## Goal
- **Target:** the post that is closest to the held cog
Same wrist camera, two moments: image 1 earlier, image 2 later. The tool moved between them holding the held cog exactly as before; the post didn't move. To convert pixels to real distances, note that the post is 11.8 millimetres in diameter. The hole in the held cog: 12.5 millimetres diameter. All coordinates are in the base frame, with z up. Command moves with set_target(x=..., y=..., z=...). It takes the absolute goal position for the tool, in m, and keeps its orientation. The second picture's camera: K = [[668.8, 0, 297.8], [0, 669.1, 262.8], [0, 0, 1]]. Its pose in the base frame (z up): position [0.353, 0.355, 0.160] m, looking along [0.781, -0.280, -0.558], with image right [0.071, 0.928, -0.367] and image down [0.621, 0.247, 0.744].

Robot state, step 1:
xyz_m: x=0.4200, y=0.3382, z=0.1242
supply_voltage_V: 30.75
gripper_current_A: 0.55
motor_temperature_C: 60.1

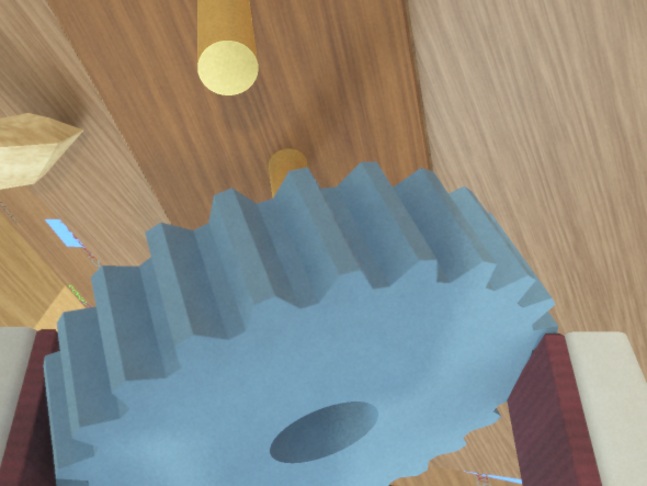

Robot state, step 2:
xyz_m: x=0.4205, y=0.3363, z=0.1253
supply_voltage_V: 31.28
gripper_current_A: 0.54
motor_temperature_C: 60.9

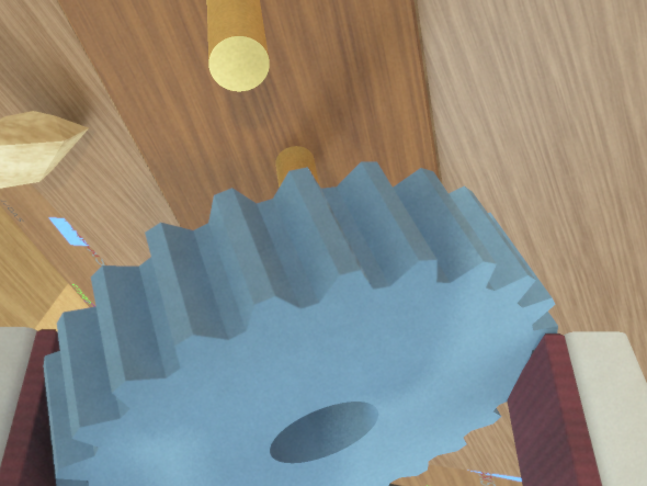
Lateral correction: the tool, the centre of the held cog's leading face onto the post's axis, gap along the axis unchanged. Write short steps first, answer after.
Now at x=0.4205, y=0.3363, z=0.1253
Move by x=0.0024, y=-0.0025, z=0.0016
x: 0.4205 + 0.0024 = 0.4229
y: 0.3363 - 0.0025 = 0.3338
z: 0.1253 + 0.0016 = 0.1269
So: set_target(x=0.4229, y=0.3338, z=0.1269)

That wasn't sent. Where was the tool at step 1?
x=0.4200, y=0.3382, z=0.1242
